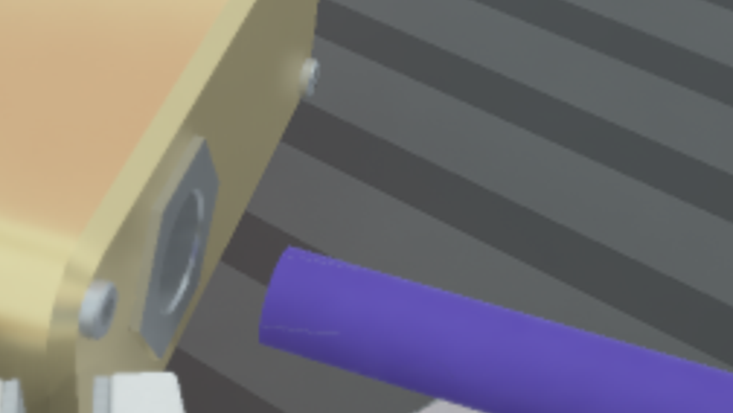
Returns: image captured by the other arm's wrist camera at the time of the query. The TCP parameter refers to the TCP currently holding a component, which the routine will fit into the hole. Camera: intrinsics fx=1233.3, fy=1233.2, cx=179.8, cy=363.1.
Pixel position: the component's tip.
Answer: (276, 295)
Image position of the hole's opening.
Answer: (181, 252)
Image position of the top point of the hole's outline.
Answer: (197, 194)
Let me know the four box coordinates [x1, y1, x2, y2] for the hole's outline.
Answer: [160, 193, 202, 310]
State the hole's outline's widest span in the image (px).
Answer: 121
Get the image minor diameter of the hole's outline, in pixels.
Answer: 28
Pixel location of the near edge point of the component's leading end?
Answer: (266, 293)
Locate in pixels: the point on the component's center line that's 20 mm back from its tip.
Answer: (474, 354)
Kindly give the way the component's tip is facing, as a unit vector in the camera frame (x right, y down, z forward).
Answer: [-0.92, -0.29, 0.24]
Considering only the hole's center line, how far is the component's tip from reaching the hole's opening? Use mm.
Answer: 11.5 mm
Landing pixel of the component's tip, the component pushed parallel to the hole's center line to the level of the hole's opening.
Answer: (167, 266)
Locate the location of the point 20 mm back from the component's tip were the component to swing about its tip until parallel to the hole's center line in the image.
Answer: (476, 349)
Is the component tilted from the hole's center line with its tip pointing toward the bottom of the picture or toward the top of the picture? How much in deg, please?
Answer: 1 deg up
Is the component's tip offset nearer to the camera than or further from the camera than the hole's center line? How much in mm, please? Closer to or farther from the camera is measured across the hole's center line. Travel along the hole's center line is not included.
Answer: 4.6 mm nearer
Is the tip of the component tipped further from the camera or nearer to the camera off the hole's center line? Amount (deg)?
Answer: 2 deg further
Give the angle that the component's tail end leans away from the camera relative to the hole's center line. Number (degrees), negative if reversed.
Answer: -2
